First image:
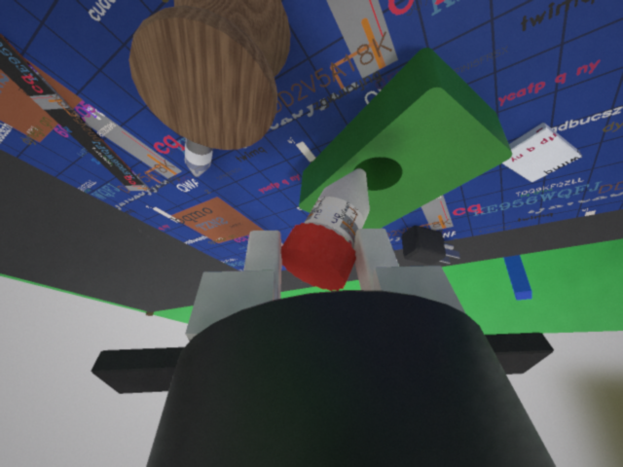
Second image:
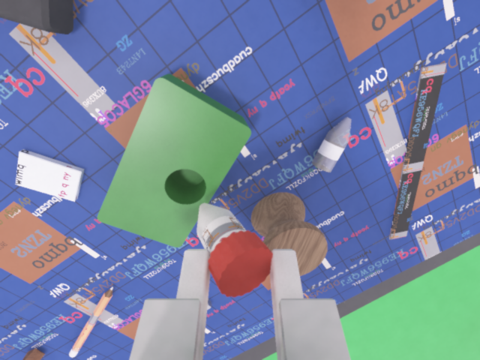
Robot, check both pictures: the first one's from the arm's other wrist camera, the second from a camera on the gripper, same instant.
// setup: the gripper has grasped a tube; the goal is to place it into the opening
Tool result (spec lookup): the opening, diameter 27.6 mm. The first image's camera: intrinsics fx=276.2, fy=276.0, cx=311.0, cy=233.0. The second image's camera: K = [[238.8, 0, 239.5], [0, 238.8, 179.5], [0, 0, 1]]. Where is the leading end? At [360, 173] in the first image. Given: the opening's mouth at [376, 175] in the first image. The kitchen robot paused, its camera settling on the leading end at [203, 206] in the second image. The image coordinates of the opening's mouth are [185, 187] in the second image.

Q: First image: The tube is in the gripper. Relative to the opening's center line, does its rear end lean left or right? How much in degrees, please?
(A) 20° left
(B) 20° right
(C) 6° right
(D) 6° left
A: A
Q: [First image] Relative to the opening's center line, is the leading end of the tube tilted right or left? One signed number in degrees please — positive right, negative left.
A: 20
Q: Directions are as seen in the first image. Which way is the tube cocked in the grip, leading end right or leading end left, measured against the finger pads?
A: Right
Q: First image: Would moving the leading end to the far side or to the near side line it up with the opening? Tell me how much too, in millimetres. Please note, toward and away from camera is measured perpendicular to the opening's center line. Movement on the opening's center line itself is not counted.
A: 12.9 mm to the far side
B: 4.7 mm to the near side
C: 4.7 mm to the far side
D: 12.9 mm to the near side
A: A
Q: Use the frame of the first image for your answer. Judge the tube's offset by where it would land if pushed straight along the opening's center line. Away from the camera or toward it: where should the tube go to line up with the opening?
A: Away from it
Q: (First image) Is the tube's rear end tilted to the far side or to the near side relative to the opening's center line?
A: Near side
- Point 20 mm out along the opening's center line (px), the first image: [378, 203]
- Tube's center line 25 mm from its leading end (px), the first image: [342, 208]
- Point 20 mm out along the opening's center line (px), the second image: [182, 203]
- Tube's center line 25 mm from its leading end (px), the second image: [218, 229]
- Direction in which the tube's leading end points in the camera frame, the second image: [-0.46, -0.43, 0.77]
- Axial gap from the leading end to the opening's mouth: 9.4 mm
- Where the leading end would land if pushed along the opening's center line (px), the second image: [203, 199]
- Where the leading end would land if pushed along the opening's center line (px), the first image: [359, 159]
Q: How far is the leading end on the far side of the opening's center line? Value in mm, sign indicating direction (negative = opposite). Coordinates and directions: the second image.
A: 8.4
